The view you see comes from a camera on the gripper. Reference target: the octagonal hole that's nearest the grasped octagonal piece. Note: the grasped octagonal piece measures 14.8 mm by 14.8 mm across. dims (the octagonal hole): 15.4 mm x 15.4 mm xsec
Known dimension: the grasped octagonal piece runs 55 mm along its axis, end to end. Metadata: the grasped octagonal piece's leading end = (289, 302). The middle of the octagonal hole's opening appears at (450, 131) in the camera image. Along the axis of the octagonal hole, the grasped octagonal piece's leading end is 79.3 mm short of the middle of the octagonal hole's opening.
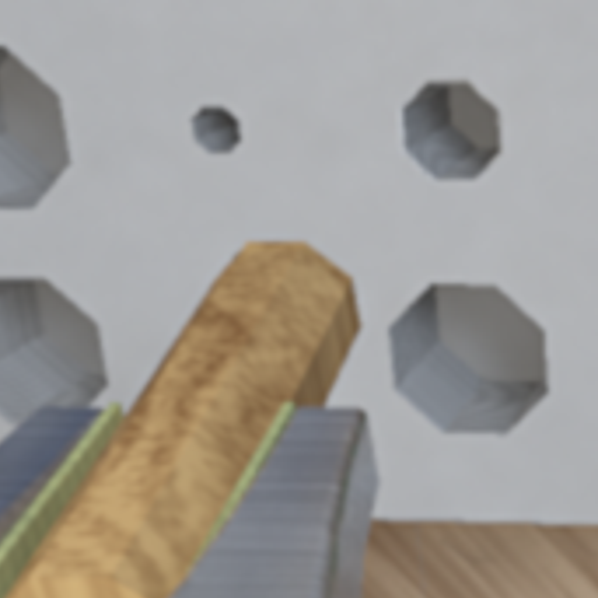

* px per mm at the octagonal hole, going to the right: 6.3
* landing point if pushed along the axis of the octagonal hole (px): (474, 163)
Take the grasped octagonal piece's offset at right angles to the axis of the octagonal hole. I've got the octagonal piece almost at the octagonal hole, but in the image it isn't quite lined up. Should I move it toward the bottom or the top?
top
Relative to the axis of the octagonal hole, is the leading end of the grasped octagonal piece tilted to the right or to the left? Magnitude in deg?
left, 4°
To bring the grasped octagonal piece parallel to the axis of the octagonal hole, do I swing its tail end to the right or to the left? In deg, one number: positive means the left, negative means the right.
4
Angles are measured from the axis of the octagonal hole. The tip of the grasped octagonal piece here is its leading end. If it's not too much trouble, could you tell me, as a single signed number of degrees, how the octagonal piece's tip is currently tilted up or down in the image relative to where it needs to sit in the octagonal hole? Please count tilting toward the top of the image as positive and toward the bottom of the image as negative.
+13°
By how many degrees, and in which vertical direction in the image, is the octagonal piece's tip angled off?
13° up
